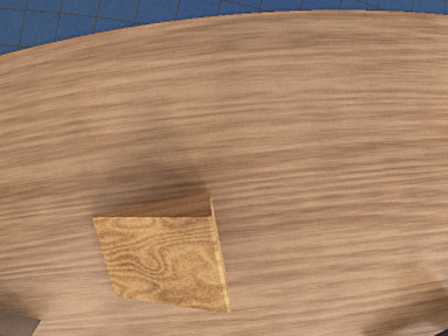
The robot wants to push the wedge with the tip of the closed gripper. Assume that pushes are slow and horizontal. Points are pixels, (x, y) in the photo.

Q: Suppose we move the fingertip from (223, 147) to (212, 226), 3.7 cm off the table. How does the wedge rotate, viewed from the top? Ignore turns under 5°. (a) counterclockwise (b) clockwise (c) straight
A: b
